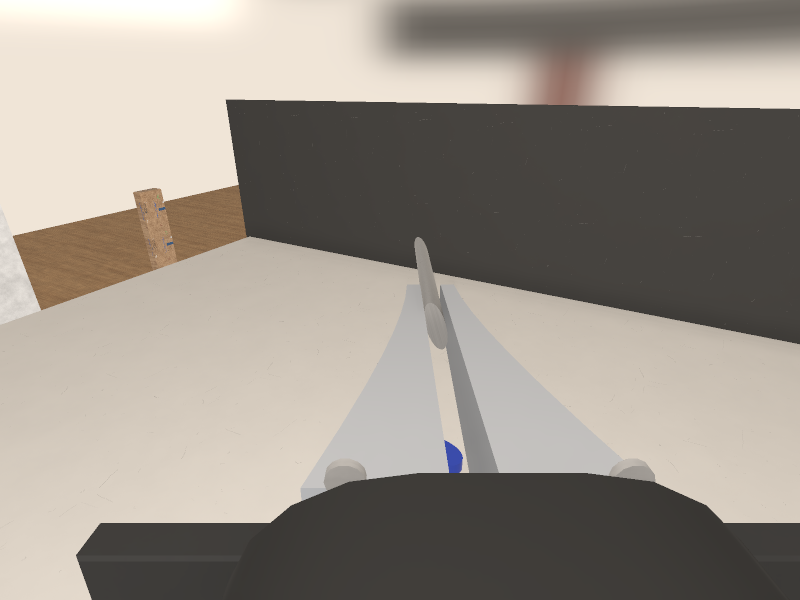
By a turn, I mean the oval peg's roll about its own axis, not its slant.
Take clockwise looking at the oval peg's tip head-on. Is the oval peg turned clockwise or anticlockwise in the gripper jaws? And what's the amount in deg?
17° clockwise

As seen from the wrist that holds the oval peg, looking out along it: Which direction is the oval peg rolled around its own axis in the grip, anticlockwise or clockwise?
anticlockwise

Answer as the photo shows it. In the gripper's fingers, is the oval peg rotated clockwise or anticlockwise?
anticlockwise
